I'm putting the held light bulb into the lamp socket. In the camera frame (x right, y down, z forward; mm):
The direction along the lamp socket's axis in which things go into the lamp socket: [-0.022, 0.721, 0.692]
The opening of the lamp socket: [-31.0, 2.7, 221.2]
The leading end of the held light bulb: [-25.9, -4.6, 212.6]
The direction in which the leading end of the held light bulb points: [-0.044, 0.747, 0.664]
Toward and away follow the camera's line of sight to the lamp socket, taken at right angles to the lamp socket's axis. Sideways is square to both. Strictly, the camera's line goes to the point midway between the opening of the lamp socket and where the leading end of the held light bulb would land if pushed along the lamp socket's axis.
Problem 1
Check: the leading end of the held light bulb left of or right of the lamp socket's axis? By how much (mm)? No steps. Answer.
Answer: Right, 5 mm

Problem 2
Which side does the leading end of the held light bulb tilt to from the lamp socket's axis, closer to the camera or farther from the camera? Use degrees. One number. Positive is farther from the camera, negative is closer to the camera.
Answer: -2

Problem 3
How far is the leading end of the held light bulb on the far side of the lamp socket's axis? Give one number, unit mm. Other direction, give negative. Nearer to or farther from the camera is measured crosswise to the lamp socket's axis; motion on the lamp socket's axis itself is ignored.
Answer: -2
